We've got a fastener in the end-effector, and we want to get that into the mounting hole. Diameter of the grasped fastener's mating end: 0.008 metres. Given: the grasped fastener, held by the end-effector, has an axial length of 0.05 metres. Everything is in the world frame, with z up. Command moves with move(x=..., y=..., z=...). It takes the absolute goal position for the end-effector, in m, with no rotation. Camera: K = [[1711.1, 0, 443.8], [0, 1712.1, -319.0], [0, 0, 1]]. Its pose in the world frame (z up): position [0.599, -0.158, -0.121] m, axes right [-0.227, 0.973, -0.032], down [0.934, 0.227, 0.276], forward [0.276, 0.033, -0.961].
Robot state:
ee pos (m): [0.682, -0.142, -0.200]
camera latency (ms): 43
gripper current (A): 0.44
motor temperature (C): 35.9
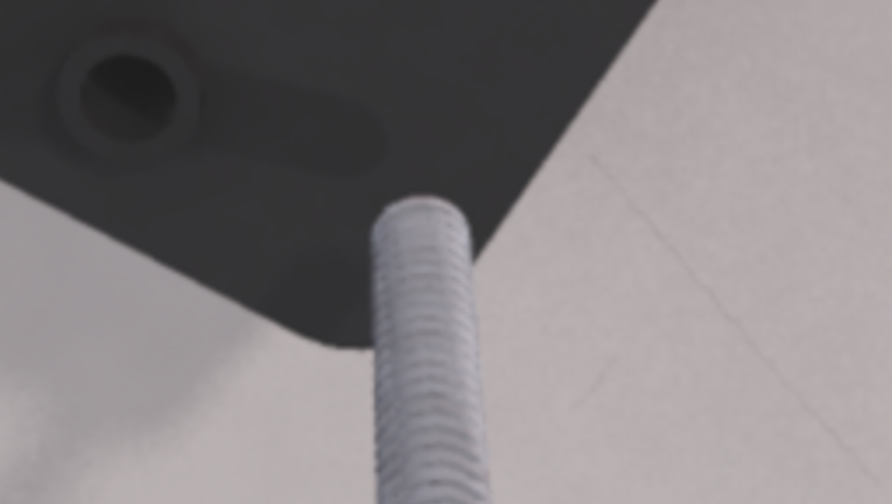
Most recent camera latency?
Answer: 43 ms
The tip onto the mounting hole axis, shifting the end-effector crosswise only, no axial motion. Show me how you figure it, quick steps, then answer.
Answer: Now at [0.682, -0.142, -0.200]
Move by [-0.002, -0.026, 0.000]
x: 0.682 - 0.002 = 0.680
y: -0.142 - 0.026 = -0.168
z: -0.200 + 0.000 = -0.200
Final answer: move(x=0.680, y=-0.168, z=-0.200)
